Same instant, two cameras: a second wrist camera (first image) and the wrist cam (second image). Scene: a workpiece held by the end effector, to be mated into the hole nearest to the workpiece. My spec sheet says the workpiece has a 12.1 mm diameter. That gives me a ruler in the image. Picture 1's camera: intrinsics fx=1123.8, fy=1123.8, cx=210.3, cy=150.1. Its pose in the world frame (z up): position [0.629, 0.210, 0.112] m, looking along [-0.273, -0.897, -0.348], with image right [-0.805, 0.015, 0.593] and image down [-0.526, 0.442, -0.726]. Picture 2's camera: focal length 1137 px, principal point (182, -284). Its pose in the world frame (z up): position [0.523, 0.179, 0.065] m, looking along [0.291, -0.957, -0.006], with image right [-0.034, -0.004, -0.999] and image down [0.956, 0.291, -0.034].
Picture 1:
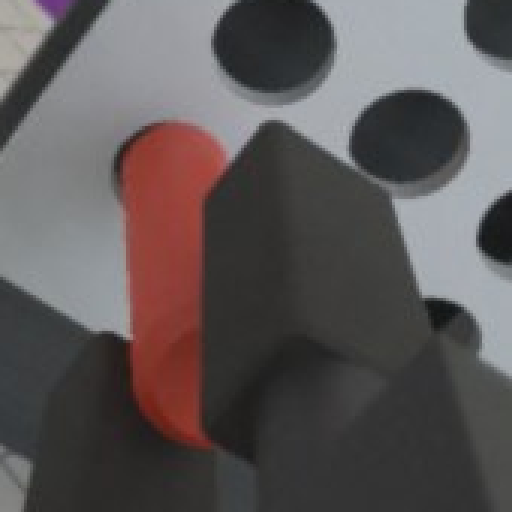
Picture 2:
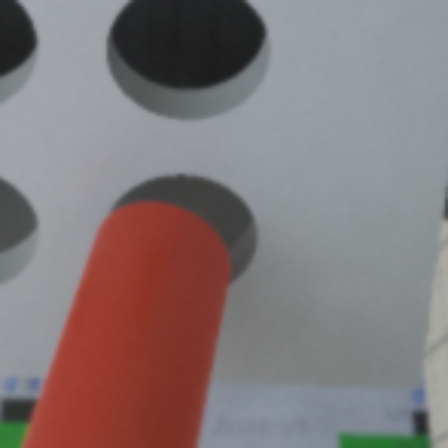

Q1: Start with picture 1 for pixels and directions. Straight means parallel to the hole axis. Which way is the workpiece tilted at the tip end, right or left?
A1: Left
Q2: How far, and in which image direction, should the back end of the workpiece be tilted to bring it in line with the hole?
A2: 5° to the left
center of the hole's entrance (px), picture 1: (170, 176)
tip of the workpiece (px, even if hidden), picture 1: (176, 171)
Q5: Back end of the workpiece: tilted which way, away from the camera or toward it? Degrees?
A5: Toward the camera, 9°
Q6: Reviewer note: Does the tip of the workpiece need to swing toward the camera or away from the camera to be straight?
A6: The tip needs to swing 9° toward the camera.
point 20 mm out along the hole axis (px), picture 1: (161, 268)
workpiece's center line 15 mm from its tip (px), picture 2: (124, 397)
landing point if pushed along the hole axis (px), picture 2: (165, 238)
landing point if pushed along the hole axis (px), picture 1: (176, 167)
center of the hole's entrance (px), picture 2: (180, 237)
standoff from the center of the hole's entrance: 1 mm
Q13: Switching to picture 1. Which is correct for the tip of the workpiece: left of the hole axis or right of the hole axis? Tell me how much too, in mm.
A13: right, 1 mm
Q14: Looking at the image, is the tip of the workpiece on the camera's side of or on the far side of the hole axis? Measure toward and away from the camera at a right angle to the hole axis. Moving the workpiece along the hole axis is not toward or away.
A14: camera's side
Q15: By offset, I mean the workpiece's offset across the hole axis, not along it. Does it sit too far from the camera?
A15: No.
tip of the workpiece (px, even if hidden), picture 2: (164, 246)
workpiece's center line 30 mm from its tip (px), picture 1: (196, 275)
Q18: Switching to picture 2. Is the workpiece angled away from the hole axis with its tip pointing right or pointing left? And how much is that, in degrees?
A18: right, 10°
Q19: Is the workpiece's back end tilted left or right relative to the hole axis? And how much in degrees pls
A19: left, 10°
